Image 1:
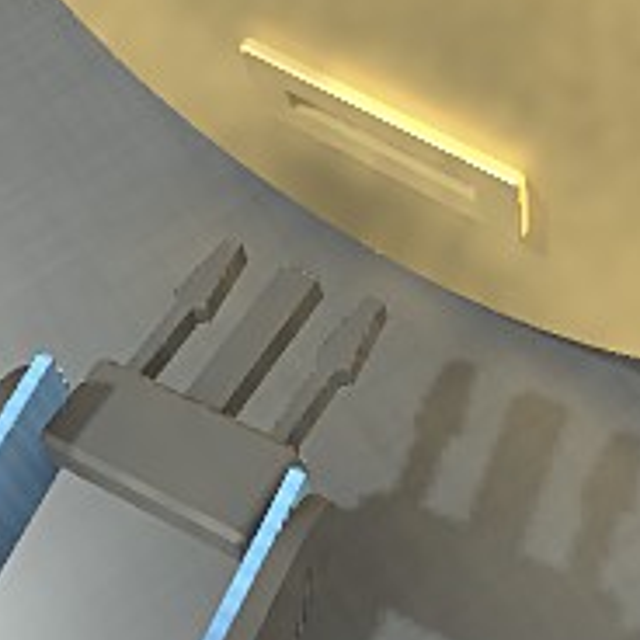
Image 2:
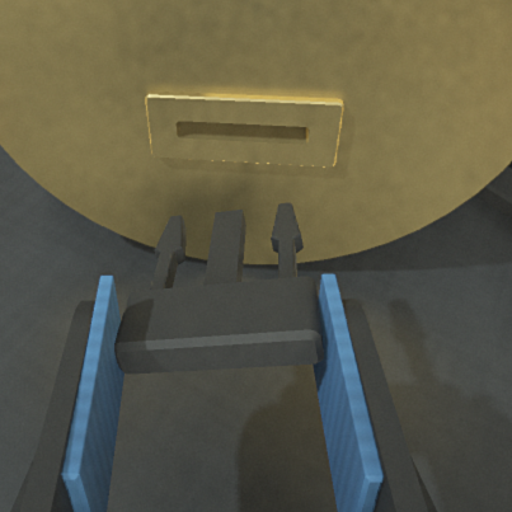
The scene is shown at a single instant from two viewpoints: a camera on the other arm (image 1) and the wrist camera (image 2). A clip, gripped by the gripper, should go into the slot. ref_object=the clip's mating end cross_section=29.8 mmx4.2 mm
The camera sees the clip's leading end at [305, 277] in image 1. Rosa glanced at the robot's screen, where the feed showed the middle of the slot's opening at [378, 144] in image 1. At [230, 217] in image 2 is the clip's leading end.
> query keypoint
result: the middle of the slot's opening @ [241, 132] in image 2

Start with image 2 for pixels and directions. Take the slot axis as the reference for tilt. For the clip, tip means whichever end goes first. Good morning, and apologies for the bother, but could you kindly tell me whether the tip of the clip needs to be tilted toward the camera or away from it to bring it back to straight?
Toward
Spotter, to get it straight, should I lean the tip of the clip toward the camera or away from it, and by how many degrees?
Toward the camera, 12°
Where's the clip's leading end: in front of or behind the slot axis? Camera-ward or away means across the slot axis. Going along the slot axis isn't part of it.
behind
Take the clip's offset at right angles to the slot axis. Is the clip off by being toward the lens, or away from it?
Away from the lens, 7.9 mm.
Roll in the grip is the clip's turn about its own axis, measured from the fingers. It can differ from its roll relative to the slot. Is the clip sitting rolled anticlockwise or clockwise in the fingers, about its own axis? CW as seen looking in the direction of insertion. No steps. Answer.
anticlockwise
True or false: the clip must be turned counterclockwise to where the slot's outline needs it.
False
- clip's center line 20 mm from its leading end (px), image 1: [222, 388]
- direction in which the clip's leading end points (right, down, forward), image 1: [0.52, -0.64, 0.56]
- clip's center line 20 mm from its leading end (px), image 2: [223, 280]
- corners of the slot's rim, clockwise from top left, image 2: [175, 120], [309, 127], [307, 144], [177, 137]
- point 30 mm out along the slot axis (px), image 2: [231, 229]
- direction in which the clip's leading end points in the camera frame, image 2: [0.14, -0.45, 0.88]
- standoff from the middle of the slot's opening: 19.6 mm
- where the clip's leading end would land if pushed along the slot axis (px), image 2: [237, 158]
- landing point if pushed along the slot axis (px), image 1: [378, 166]
